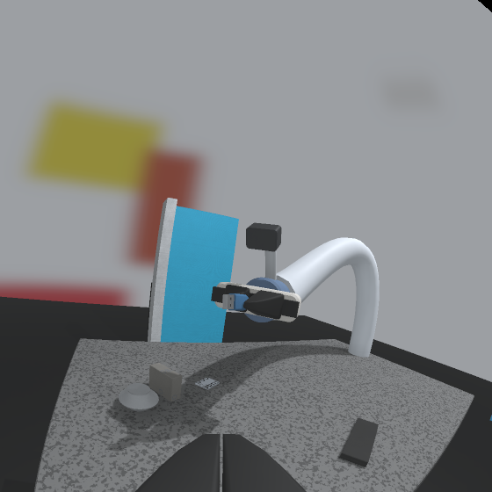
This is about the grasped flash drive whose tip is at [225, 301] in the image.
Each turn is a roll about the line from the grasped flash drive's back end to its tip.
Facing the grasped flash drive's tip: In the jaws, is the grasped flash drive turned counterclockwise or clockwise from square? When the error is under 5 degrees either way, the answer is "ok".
Counterclockwise

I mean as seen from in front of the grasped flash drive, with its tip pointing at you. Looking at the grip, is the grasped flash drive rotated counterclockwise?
Yes

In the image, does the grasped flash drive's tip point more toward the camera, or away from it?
Toward
